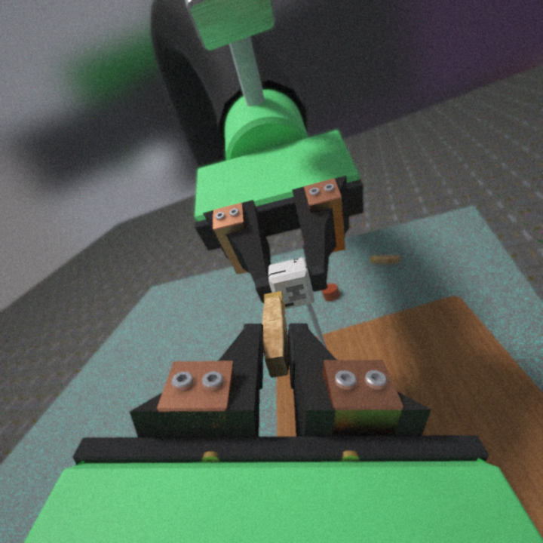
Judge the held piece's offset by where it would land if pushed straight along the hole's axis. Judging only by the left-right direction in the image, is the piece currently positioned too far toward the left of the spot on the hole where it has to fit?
Yes

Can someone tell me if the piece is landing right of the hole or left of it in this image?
It's landing left of it.

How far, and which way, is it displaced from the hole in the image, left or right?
11 mm left

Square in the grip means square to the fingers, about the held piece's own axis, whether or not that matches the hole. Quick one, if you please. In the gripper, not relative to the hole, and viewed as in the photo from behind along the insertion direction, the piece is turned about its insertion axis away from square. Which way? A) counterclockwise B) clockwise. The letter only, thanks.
A

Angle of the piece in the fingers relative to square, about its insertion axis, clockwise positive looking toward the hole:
-13°

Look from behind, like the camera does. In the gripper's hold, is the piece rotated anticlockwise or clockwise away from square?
It's rotated anticlockwise by 13 degrees.
